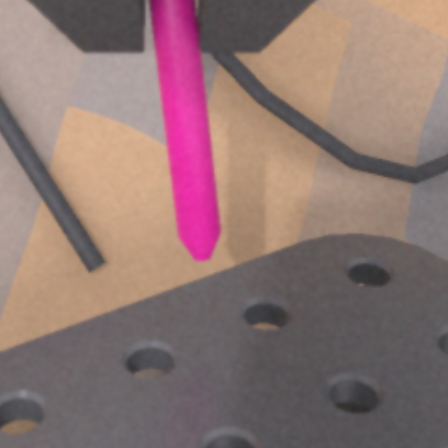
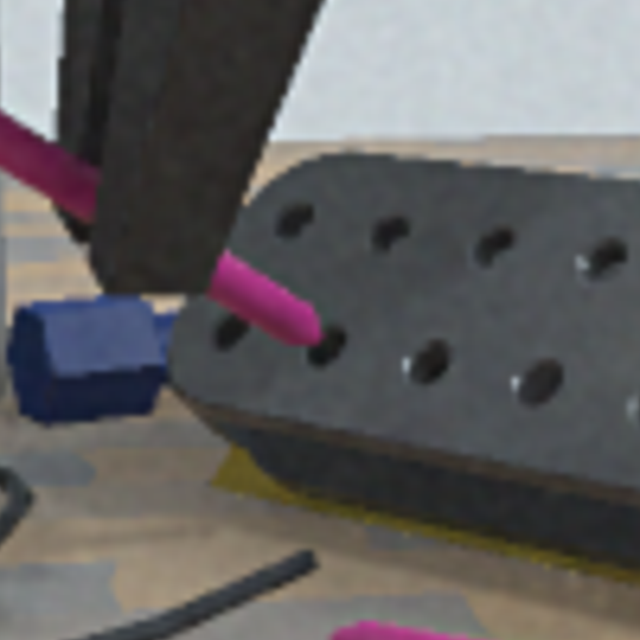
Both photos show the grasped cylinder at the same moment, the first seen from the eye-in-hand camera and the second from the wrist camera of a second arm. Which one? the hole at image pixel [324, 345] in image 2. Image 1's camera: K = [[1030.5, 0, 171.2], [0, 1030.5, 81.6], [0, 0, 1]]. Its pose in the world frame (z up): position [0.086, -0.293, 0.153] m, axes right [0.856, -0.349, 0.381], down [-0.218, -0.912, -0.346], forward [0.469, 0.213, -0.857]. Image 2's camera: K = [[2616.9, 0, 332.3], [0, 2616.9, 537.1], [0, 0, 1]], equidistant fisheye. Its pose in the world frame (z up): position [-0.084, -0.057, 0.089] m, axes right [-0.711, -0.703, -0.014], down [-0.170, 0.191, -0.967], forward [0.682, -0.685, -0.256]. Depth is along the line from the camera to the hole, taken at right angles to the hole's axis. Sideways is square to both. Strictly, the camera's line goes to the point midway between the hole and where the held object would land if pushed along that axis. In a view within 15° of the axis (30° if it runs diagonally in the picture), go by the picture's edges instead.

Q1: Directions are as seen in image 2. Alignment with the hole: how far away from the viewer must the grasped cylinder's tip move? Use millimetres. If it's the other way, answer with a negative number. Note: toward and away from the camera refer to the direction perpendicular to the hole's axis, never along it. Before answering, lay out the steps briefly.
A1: Image 2: tip at [314, 336], hole at [324, 345]
Image 1: tip at [202, 257], hole at [266, 312]
Let g be the gap along the axis, d the offset away from image 2's camera, and s the offset to the right in image 2
s ≈ -0.1 mm
In image 2 it looks 1.7 mm out along the axis: 0.77 g + 0.64 d = 1.7
In image 1 it looks -8.8 mm across the axis (right is positive): 0.98 d + 0.21 s = -8.8
Solving: g = 9.7 mm, d = -9.0 mm
Answer: 9.0
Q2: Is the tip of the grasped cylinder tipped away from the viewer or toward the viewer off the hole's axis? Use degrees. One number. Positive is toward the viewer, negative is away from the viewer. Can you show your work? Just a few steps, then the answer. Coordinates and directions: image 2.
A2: If it were straight, the grasped cylinder would be seen about 51° from end-on
It's seen about 46° from end-on
Its tail end leans 51 - 46 = 5° toward the viewer, so its tip points away from the viewer
Answer: -5
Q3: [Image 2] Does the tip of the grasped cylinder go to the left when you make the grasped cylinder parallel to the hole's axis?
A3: Yes
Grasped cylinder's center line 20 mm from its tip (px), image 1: [185, 114]
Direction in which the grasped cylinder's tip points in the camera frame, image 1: [0.12, 0.96, 0.26]
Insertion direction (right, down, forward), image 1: [0.00, 0.91, 0.42]
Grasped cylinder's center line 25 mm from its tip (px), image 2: [188, 256]
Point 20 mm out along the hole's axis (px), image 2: [240, 257]
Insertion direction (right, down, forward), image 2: [0.53, 0.51, 0.68]
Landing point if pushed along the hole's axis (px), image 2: [354, 378]
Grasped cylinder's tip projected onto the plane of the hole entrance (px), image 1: [201, 316]
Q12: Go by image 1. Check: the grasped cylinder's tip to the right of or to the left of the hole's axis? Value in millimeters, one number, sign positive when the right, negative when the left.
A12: -8.8
